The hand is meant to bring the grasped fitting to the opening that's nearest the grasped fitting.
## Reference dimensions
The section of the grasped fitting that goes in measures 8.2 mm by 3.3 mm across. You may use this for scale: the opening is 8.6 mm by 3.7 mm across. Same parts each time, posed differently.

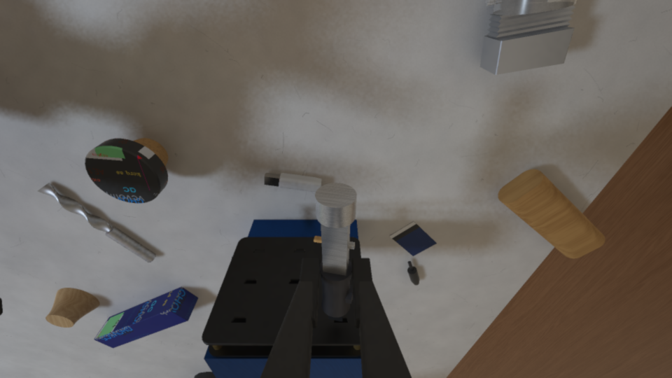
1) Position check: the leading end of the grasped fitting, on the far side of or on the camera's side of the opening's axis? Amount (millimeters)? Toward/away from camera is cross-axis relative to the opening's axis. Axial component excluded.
Camera's side, 2.0 mm
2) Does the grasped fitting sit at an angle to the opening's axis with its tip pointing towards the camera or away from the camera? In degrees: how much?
0°
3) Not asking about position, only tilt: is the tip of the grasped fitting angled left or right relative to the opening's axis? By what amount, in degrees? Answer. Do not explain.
0°
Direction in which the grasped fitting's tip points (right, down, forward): [0.00, 0.81, 0.59]

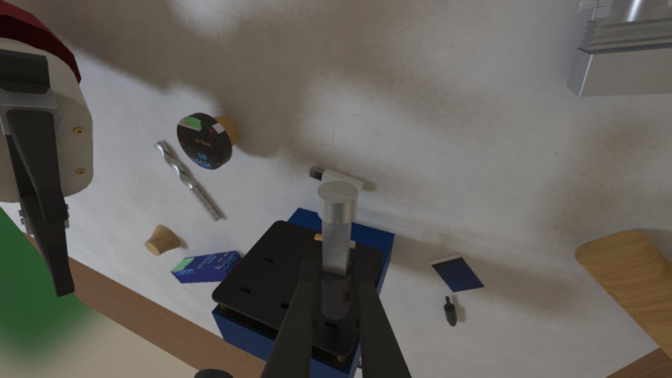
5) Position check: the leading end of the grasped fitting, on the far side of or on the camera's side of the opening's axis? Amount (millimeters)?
Camera's side, 0.7 mm
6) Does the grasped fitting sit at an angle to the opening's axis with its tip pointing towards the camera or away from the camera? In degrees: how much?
Towards, 2°
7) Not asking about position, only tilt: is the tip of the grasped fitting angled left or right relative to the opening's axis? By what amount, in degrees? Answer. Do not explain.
Left, 1°
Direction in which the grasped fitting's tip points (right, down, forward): [-0.02, 0.84, 0.55]

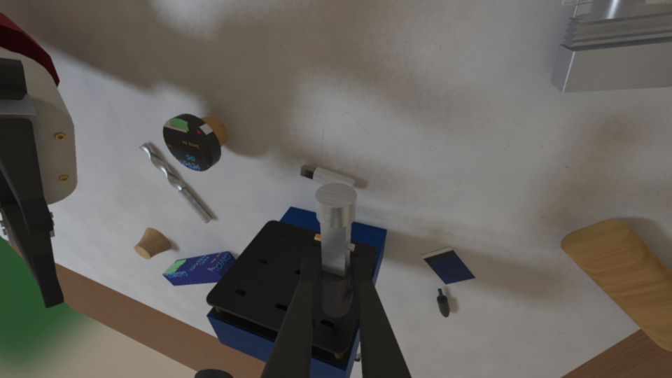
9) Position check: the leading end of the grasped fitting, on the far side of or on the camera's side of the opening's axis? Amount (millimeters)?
0.0 mm
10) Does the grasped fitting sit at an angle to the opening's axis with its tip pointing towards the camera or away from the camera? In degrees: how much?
0°
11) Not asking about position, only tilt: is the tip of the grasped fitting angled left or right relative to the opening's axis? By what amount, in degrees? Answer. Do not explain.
0°
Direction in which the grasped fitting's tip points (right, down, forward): [0.00, 0.81, 0.59]

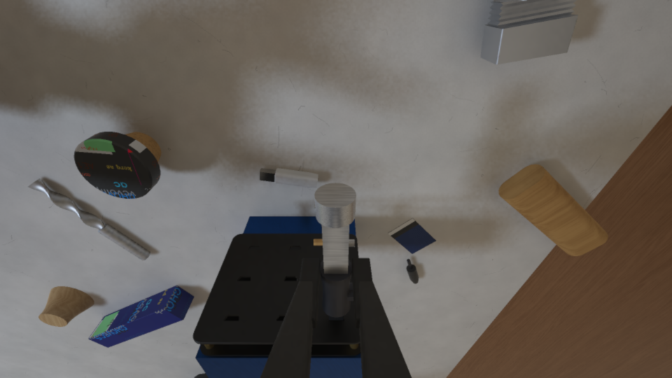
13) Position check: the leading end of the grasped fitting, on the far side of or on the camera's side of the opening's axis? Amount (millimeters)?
0.0 mm
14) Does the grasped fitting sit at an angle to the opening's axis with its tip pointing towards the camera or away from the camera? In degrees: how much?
0°
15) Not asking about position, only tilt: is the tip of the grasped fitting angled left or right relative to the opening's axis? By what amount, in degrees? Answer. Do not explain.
0°
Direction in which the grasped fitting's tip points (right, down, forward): [0.01, 0.81, 0.59]

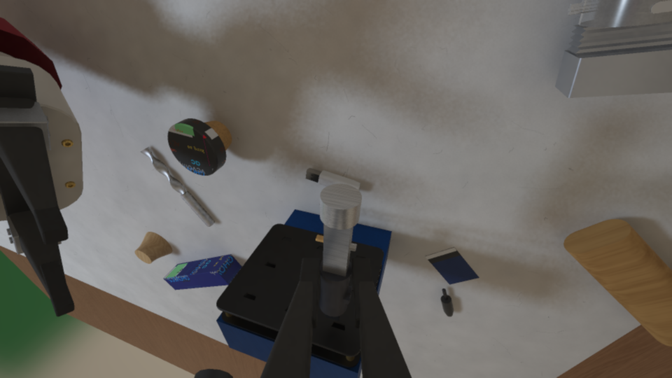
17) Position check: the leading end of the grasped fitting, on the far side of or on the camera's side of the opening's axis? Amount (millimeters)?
Far side, 1.0 mm
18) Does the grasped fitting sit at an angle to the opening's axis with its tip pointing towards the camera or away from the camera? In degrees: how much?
Away, 1°
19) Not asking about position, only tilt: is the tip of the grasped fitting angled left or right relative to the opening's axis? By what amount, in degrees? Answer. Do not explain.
Left, 3°
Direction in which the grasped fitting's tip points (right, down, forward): [-0.04, 0.80, 0.60]

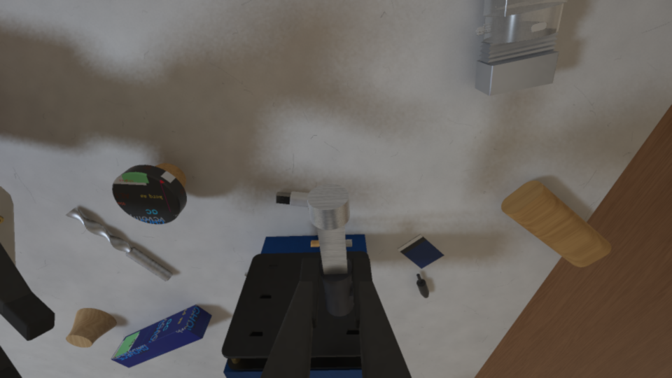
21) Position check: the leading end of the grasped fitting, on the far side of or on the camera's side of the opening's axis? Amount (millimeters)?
Camera's side, 1.3 mm
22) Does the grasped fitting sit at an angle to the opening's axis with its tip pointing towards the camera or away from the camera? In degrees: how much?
Away, 4°
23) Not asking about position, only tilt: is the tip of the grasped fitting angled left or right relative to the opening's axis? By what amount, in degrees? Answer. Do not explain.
Right, 2°
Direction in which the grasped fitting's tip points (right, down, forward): [0.07, 0.80, 0.60]

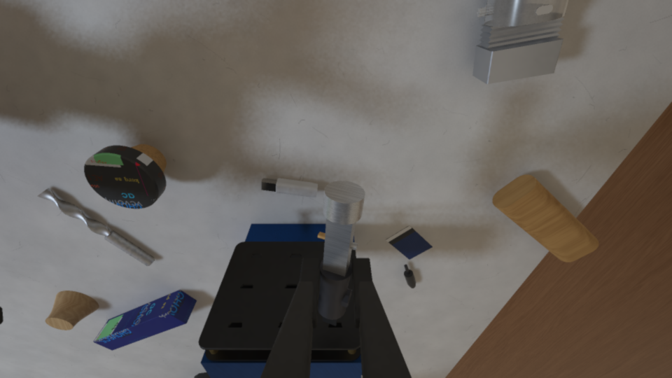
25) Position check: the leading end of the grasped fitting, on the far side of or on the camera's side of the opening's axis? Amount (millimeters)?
Camera's side, 3.8 mm
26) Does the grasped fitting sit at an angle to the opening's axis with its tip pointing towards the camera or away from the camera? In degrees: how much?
Towards, 3°
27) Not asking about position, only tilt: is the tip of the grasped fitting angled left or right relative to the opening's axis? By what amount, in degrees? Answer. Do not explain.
Left, 4°
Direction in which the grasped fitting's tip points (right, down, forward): [-0.08, 0.83, 0.55]

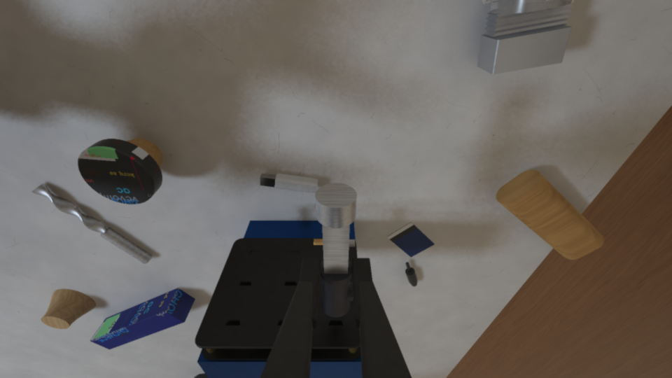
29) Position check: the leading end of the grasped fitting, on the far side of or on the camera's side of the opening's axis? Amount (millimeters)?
0.0 mm
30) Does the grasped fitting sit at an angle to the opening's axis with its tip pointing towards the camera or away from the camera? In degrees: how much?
0°
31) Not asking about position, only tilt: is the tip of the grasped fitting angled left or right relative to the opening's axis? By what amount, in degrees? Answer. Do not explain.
0°
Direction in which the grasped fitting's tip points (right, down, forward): [0.00, 0.81, 0.59]
